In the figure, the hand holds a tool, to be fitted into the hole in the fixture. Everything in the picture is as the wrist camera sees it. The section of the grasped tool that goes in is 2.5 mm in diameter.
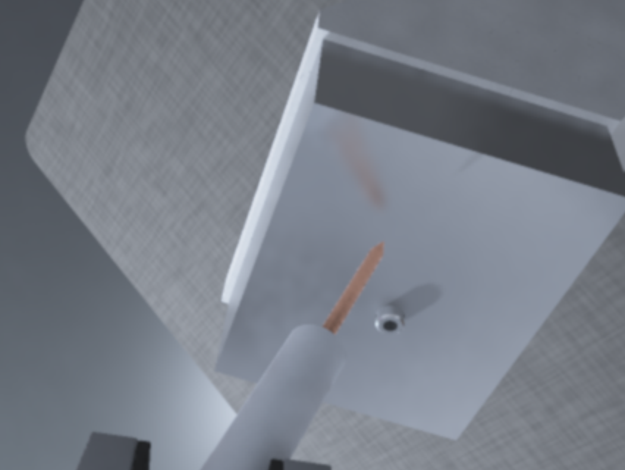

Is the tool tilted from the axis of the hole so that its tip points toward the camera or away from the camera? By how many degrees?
5° away

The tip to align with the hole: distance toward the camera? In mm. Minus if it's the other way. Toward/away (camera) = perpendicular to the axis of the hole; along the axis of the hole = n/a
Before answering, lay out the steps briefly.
Tip at [383, 242], hole at [390, 325]
Gap along the axis ≈ 2.1 mm
Pushed straight in, it lands at [383, 235]
Its miss has a component of 90.4 px toward the camera
Scale that way ≈ 3.97 px/mm
Offset = 90.4 / 3.97 = 22.8 mm
Answer: -22.8

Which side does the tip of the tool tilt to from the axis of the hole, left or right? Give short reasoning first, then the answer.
Tip at [383, 242]
50 mm back along its center line: [268, 428]
If it were straight, that would be at [380, 467]
The difference has a component of 112.5 px left
At about 7.27 px/mm, that's 112.5 / 7.27 = 15.5 mm
Its back end leans asin(15.5 / 50) = 18° that way, so its tip points right
Answer: Right
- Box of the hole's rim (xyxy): [382, 320, 397, 331]
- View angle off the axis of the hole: 44°
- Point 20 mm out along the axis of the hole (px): [390, 401]
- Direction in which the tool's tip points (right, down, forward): [0.46, -0.56, 0.69]
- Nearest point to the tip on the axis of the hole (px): [390, 333]
